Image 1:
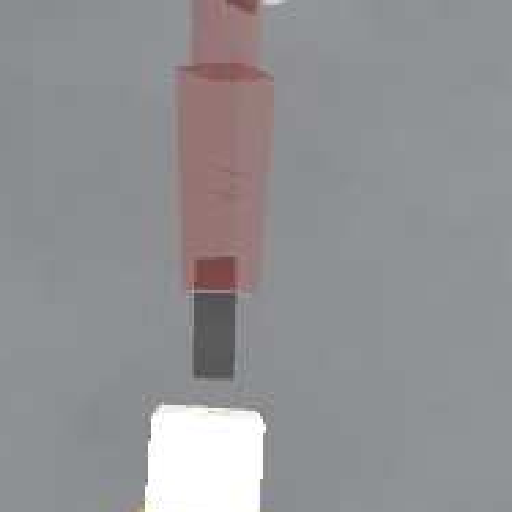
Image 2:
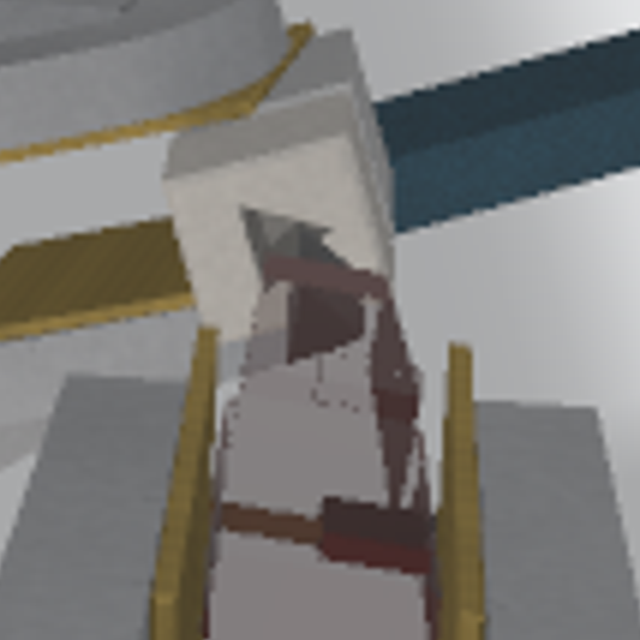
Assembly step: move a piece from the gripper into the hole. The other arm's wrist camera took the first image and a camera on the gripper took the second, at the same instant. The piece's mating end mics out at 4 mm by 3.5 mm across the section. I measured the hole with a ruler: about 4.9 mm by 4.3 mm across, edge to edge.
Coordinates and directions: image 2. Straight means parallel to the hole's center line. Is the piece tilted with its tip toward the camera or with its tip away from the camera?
It's tilted 3° with its tip away from the camera.

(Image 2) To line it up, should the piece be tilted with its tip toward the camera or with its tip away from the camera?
Tilt it 3° with its tip toward the camera.

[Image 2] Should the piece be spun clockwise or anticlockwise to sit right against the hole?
anticlockwise

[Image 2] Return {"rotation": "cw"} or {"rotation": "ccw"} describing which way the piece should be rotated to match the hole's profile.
{"rotation": "ccw"}

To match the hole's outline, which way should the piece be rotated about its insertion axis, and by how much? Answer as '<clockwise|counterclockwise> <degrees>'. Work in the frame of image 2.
counterclockwise 26

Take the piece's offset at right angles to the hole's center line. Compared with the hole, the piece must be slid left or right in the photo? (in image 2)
Left

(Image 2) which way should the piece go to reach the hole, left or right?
left
